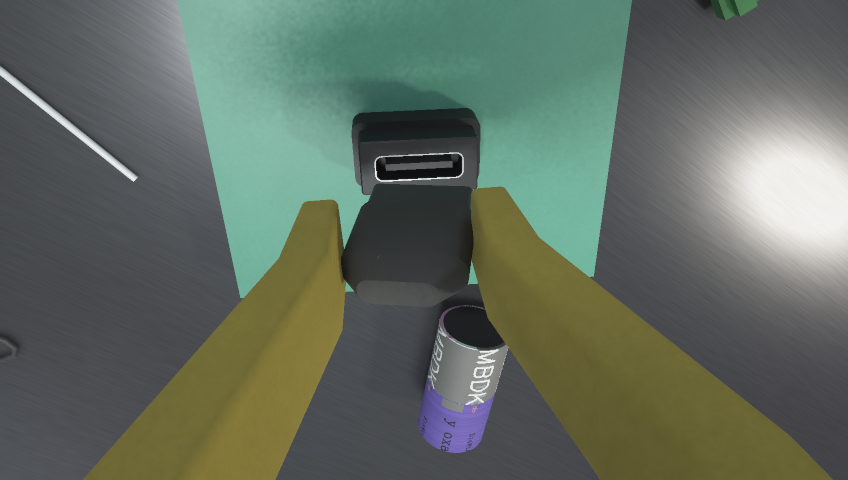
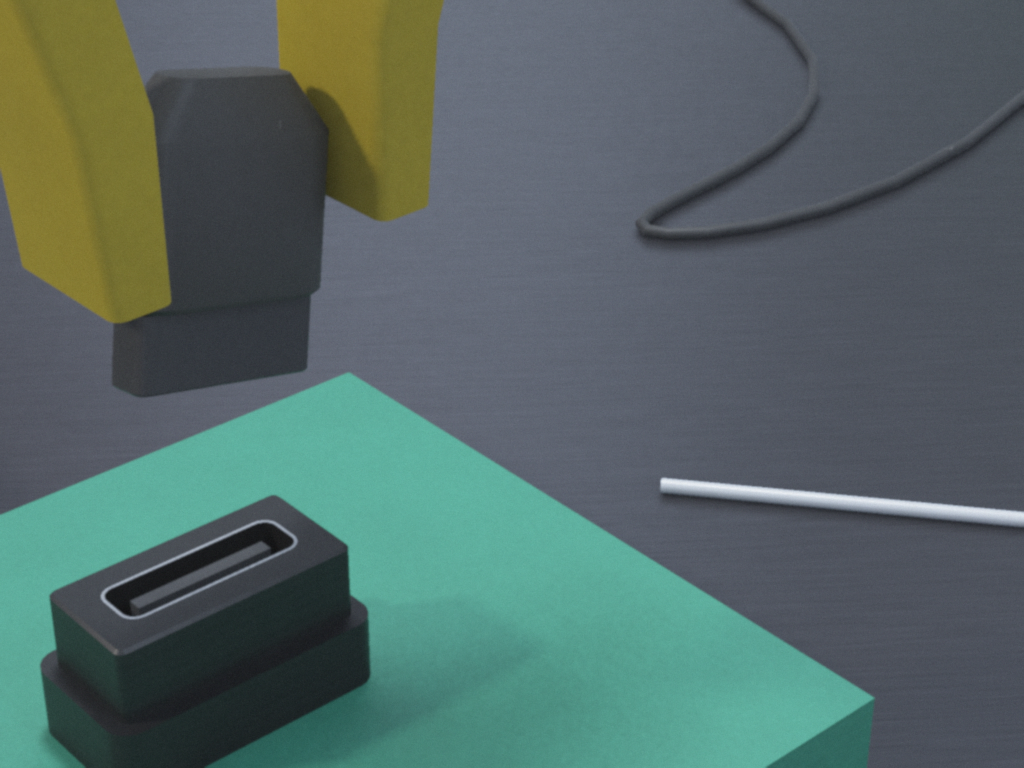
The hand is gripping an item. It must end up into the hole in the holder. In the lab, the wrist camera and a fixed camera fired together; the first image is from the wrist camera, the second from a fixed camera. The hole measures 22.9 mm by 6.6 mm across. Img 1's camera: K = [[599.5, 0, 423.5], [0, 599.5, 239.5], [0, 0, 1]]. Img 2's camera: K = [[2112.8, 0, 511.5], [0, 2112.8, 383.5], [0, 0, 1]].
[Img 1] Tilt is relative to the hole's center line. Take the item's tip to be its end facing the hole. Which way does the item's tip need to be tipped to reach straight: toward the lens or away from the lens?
Away from the lens, by 6°.
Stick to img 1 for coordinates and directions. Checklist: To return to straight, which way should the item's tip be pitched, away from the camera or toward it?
The tip should be pitched 6° away from the camera.
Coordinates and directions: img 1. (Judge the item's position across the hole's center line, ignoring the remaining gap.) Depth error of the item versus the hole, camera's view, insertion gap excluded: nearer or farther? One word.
nearer
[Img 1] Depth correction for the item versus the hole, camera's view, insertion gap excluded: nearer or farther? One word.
farther
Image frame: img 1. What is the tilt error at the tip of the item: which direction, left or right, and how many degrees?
Right, 13°
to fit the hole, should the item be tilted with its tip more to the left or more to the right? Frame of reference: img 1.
left
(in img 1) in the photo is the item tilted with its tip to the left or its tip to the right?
right
